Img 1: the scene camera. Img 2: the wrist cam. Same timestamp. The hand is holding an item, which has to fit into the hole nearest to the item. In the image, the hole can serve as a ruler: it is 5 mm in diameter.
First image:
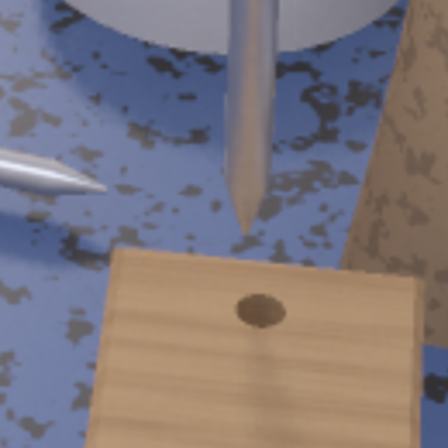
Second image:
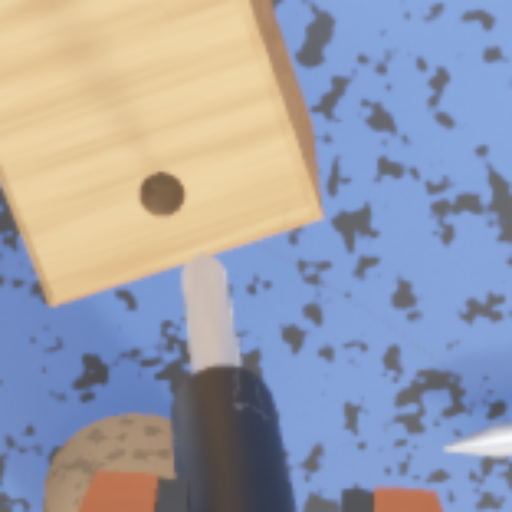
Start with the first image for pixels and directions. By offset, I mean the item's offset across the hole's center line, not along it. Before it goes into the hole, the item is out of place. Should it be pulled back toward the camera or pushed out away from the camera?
Pulled back
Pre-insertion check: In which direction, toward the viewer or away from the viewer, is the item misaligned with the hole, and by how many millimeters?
Away from the viewer, 6.1 mm
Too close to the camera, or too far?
Too far.
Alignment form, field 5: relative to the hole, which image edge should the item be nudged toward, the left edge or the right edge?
Right edge
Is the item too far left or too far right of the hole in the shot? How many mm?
Left, 2.5 mm
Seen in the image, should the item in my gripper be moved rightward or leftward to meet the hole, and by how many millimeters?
Rightward, 2.5 mm
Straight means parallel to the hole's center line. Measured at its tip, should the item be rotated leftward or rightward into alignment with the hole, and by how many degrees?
Leftward, 4°
